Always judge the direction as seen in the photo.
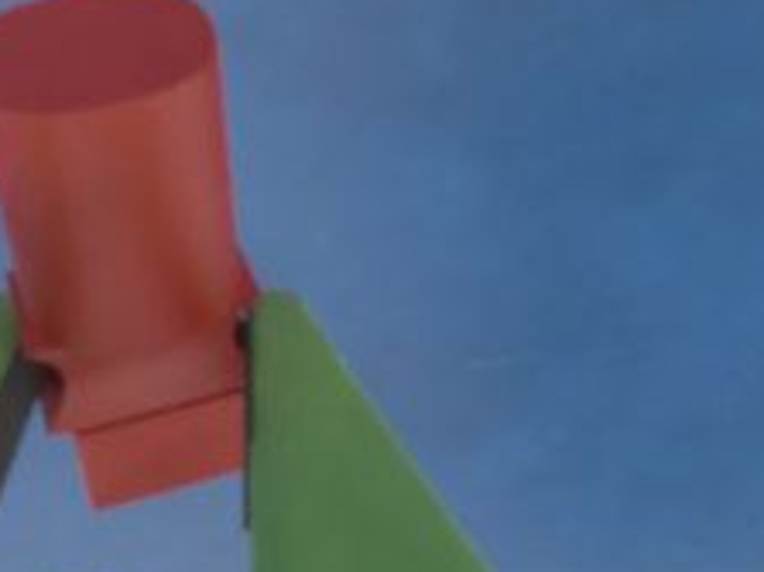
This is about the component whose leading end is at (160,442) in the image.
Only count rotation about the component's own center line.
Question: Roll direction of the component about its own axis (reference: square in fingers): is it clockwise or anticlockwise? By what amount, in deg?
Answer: 17° anticlockwise
